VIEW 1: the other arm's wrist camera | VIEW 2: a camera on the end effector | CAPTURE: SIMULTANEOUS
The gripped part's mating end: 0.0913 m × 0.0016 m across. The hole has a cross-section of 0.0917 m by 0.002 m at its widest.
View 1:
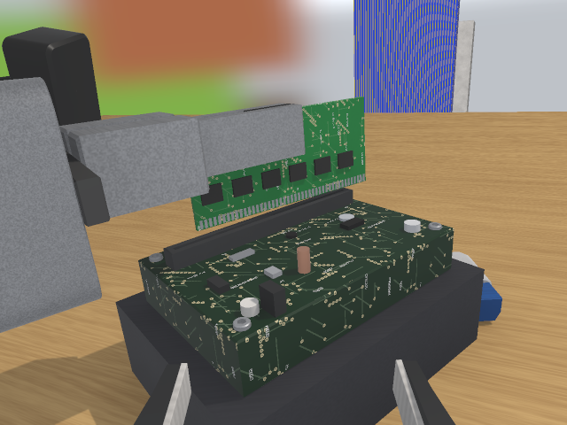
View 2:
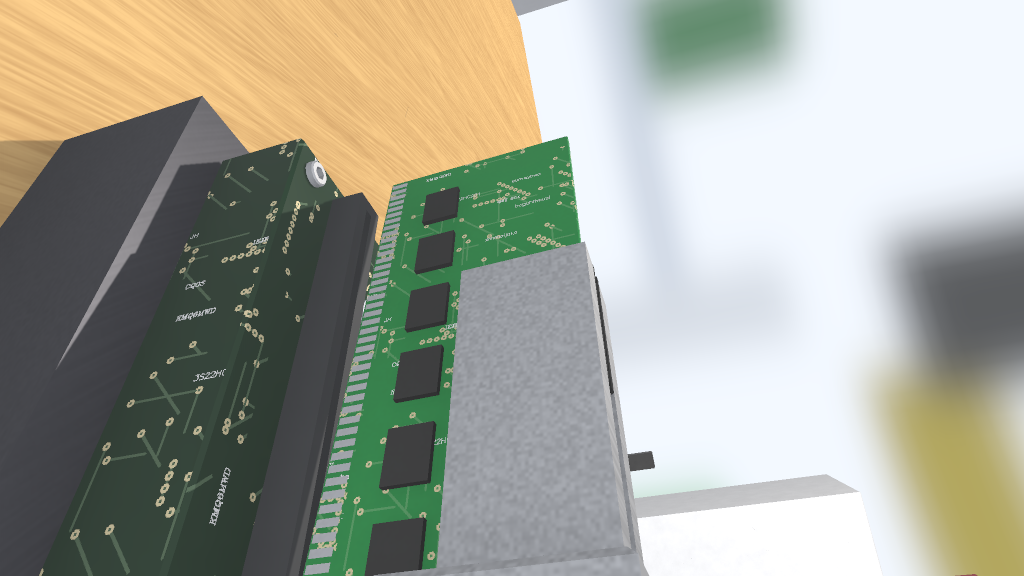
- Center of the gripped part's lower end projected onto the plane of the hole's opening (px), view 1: (290, 208)
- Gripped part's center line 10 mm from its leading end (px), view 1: (288, 181)
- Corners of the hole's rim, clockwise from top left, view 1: (177, 246), (339, 190), (342, 191), (179, 248)
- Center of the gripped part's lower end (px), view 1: (290, 202)
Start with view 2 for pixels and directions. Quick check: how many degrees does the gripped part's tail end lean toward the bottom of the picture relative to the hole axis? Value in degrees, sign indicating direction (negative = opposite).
-1
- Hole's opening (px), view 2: (333, 407)
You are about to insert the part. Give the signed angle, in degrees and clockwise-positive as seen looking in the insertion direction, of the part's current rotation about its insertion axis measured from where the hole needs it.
+5°
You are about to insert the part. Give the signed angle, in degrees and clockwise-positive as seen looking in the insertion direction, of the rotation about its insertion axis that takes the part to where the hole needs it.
-5°
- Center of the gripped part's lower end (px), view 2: (357, 346)
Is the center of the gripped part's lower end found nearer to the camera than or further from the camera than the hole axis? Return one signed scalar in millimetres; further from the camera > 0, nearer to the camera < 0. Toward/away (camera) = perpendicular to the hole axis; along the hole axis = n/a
+7
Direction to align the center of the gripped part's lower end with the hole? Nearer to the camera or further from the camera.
Nearer
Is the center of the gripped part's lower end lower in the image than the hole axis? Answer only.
No
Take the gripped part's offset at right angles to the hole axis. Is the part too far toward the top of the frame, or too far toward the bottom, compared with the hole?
Too far toward the top
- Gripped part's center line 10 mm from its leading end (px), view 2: (409, 334)
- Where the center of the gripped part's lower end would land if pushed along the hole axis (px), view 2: (344, 348)
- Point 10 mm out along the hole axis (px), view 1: (268, 193)
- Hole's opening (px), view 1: (270, 215)
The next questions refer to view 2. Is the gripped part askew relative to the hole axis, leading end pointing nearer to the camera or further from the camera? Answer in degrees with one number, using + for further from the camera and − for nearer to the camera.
+1
